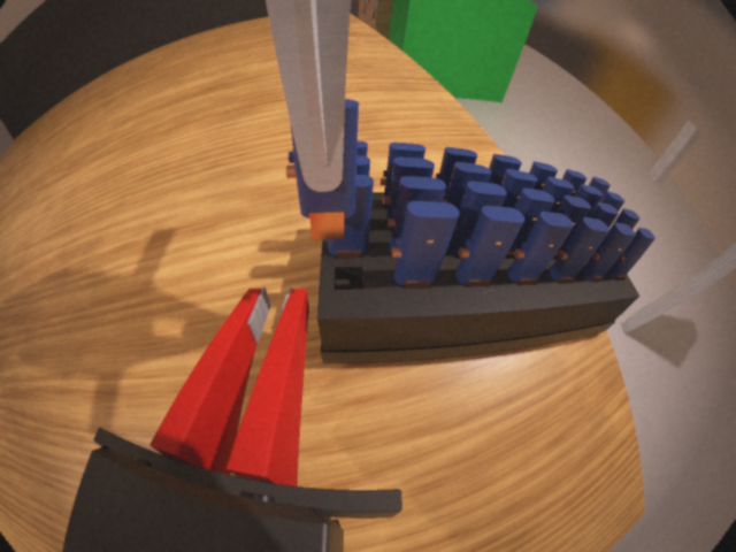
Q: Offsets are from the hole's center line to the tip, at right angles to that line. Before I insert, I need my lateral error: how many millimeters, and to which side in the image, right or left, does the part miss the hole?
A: 7.4 mm, left
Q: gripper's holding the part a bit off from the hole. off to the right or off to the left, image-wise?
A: to the left
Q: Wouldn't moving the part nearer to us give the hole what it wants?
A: Yes
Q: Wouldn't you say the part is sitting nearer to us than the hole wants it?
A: No
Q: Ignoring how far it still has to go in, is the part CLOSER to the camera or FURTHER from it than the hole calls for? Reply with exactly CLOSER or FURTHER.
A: FURTHER
